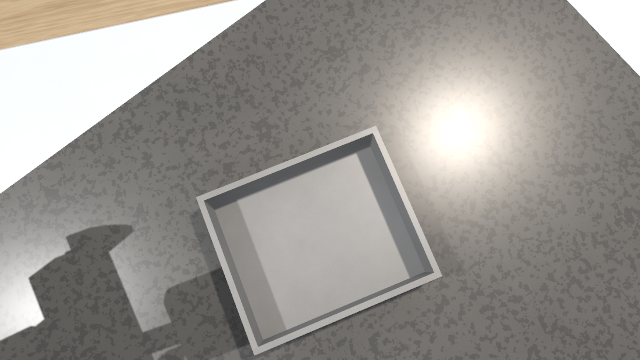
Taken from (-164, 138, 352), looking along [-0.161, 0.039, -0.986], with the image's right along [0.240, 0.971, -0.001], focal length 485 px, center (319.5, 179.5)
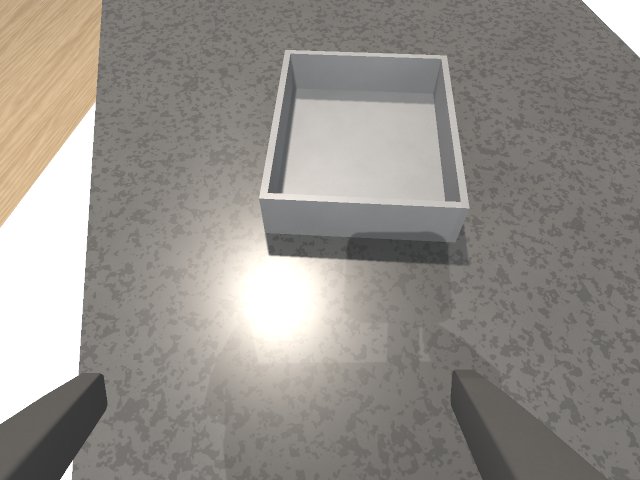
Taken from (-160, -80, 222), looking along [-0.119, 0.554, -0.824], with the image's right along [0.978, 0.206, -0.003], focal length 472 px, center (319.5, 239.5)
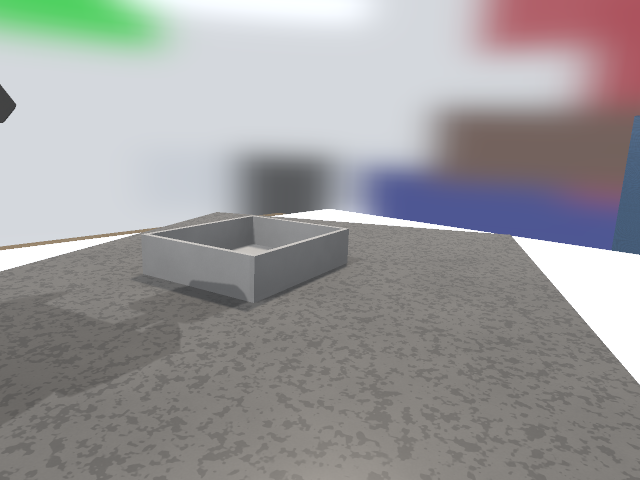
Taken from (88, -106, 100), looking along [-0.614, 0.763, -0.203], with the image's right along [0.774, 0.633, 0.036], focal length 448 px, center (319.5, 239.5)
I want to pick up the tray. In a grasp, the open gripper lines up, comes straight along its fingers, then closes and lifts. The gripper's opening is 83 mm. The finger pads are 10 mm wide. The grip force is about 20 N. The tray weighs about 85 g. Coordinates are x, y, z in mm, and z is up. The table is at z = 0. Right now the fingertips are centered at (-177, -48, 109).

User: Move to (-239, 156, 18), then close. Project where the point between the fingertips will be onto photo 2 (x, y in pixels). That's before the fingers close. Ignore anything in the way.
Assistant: (276, 103)

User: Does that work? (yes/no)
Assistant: yes

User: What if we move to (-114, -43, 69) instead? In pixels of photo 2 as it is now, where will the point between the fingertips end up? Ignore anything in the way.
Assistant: (498, 453)

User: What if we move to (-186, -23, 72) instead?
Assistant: (280, 343)

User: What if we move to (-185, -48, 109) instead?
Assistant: (247, 381)

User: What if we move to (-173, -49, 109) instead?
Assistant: (296, 397)
